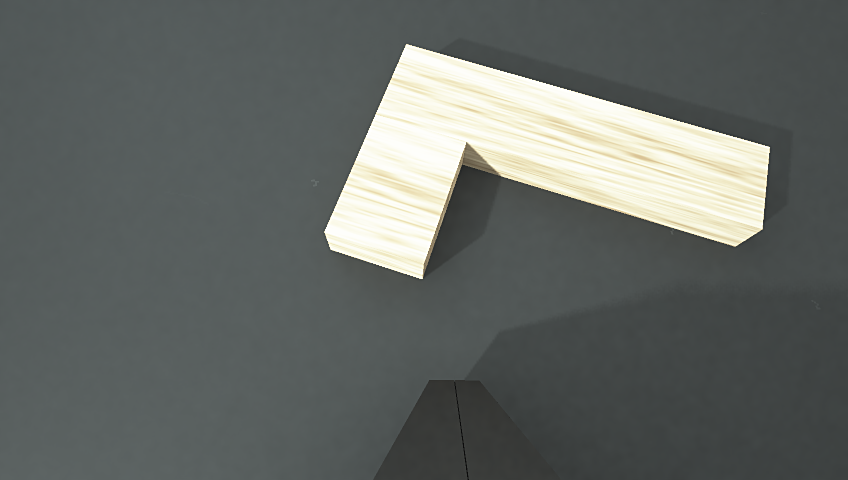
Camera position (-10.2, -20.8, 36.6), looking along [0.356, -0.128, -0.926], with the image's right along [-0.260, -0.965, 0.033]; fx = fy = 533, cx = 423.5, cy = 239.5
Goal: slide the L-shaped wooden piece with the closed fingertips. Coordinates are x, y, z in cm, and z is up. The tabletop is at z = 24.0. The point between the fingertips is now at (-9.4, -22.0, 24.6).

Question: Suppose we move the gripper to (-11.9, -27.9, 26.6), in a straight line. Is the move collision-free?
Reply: Yes
